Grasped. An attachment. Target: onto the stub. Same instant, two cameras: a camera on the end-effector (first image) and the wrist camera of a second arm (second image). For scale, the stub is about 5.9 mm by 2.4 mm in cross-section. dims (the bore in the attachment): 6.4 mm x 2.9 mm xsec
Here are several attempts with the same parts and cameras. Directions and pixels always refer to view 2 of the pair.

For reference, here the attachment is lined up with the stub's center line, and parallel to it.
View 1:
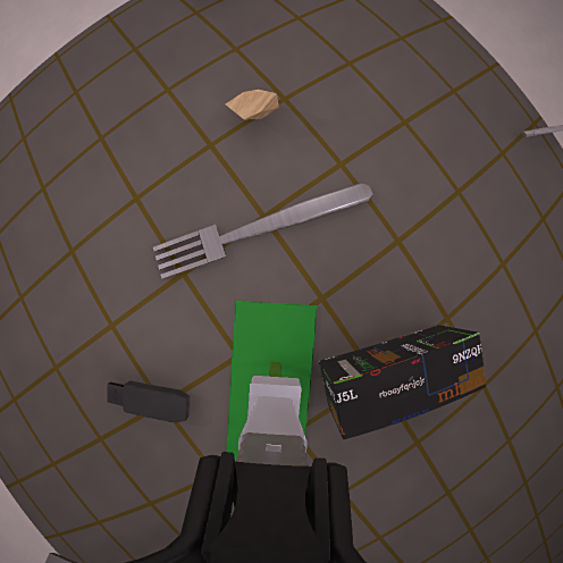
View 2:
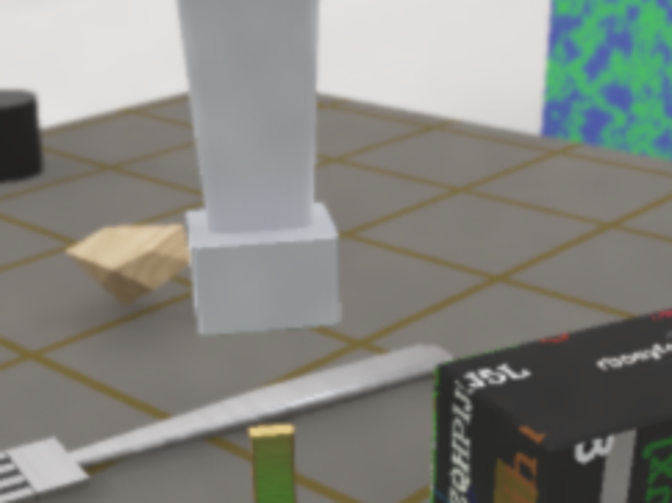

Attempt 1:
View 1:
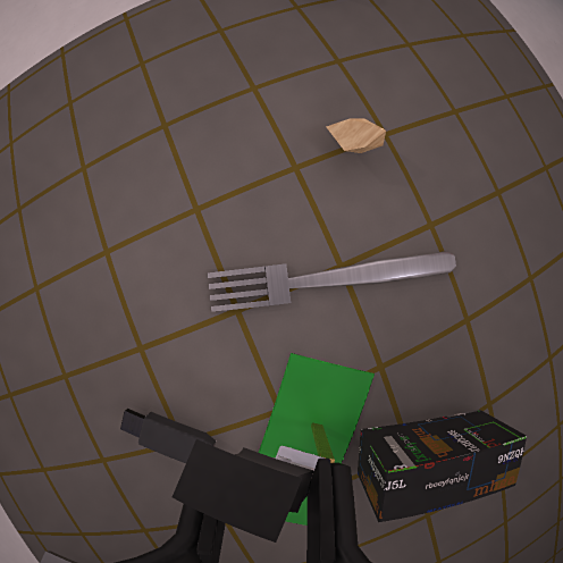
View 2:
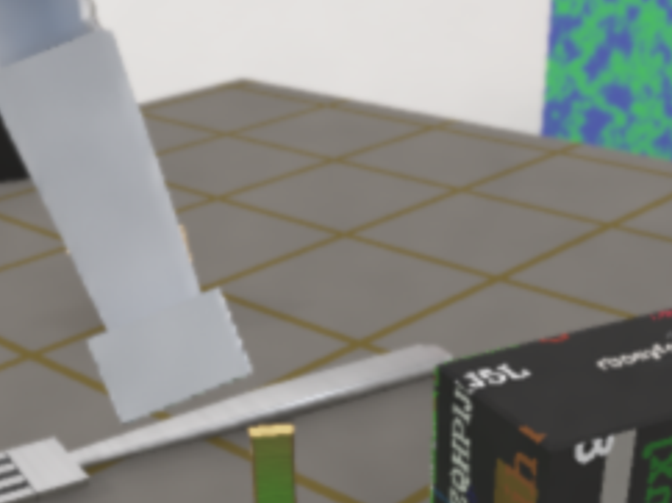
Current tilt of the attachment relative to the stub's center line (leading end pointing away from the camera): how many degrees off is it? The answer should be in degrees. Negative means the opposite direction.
-24.3
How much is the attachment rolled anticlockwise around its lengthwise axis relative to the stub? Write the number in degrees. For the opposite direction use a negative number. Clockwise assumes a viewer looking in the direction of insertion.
-0.3
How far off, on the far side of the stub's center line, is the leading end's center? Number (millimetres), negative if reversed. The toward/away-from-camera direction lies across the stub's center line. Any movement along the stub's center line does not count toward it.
-3.1
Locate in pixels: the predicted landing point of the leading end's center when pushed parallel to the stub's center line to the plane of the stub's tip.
(194, 446)

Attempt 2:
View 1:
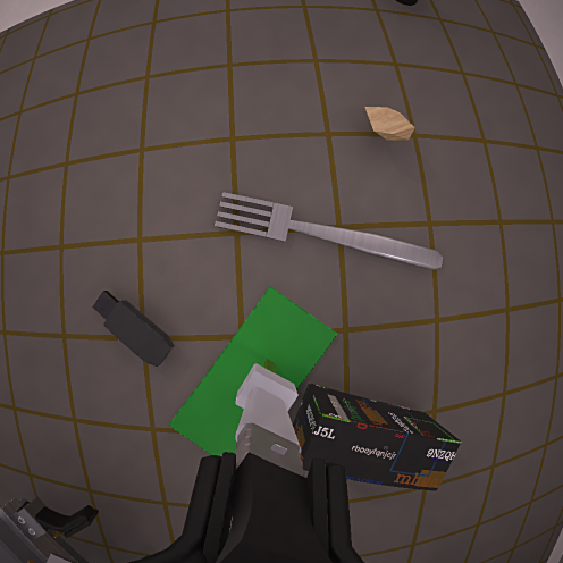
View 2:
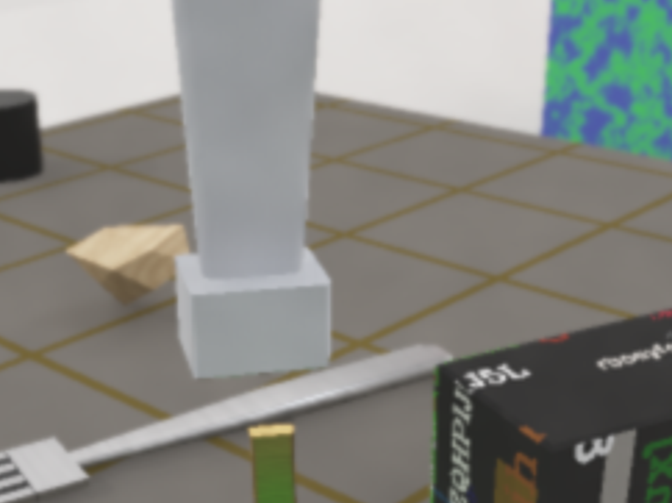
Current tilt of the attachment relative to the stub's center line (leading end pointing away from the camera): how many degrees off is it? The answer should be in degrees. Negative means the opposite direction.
-0.2
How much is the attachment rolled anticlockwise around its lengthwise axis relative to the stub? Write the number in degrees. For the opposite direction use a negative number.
5.6
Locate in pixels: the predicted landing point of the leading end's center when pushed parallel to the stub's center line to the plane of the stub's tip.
(257, 431)
